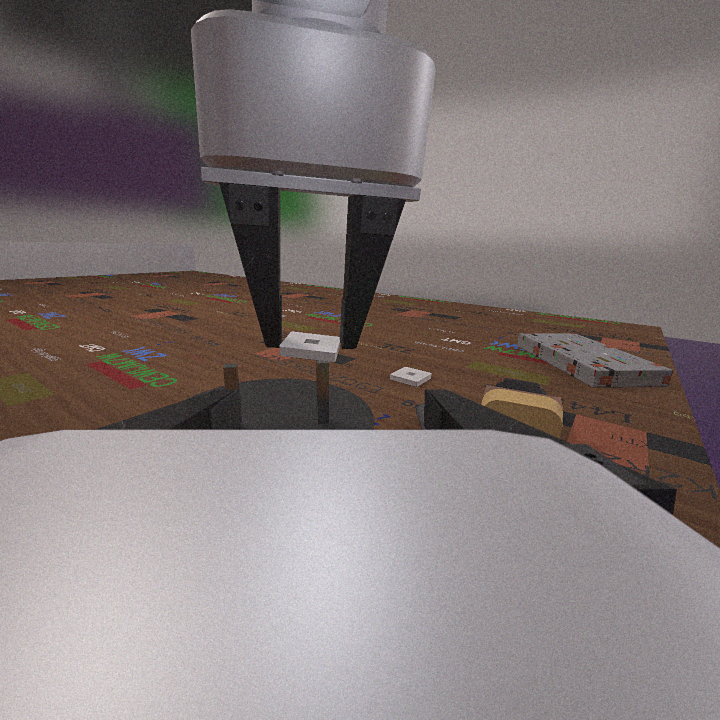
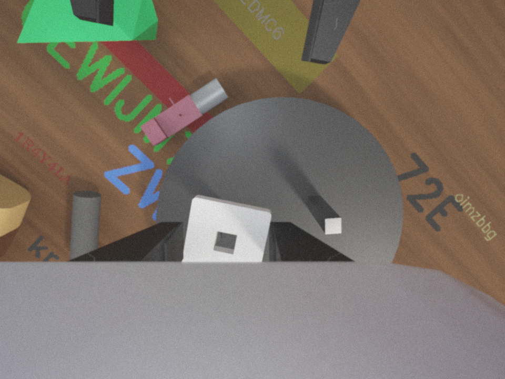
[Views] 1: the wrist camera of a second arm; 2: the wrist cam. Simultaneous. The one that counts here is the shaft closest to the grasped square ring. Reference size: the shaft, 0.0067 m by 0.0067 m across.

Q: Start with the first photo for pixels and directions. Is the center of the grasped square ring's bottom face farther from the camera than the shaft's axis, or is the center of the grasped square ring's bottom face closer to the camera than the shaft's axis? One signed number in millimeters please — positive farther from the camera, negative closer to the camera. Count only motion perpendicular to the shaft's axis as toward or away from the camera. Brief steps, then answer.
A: The first photo: leading end at [311, 350], shaft at [322, 361]
The second photo: leading end at [226, 238], shaft at [212, 234]
Let g be the gap along the axis, d the offset away from the first photo's camera, and s the offset to the right in the first photo
s ≈ -6.2 mm
In the first photo it looks 6.2 mm out along the axis: 0.95 g + 0.32 d = 6.2
In the second photo it looks 0.3 mm out along the axis: 0.35 g + 0.92 d + 0.17 s = 0.3
Solving: g = 6.9 mm, d = -1.2 mm
Final answer: -1.2
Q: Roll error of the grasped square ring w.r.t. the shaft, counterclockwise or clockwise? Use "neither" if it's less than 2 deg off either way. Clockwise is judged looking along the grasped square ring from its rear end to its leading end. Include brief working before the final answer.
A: Across its leading end, its midline runs from [285, 347] to [337, 353]
Matched to the shaft, that would run from [284, 349] to [337, 351]
So it's rolled about 15° clockwise
Final answer: Clockwise
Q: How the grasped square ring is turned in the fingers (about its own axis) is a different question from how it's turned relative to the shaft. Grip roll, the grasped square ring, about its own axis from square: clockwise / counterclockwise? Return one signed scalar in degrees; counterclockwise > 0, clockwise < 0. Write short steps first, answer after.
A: Across its leading end, its midline runs from [285, 347] to [337, 353]
Square in the fingers, that would run from [284, 349] to [337, 351]
So it's rolled about 11° clockwise
Final answer: -11
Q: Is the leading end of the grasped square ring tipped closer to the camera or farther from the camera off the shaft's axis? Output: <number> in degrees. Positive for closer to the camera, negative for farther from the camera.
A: -2
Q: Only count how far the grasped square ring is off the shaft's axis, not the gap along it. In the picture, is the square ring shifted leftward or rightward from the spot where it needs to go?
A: It's shifted leftward.
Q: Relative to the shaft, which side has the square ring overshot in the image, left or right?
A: Left
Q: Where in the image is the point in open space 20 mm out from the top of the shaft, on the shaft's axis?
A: [322, 327]
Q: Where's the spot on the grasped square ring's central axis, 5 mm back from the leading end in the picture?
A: [312, 342]
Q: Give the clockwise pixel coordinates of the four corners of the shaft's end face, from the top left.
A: [316, 359], [327, 359], [329, 362], [317, 363]
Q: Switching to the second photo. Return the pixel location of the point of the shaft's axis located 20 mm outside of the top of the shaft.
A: [208, 253]
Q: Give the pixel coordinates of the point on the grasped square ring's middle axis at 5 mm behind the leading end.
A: [225, 242]
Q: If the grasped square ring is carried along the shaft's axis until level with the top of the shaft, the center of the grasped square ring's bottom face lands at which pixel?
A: [227, 232]
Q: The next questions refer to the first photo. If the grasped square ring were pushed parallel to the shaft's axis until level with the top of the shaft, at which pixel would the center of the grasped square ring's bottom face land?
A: [311, 362]
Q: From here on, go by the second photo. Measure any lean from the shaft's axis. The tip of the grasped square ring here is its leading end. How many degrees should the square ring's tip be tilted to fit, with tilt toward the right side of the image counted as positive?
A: -5°
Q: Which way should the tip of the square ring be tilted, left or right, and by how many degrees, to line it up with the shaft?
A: Left, 5 degrees
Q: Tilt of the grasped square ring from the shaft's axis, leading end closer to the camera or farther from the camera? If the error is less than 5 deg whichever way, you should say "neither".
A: neither
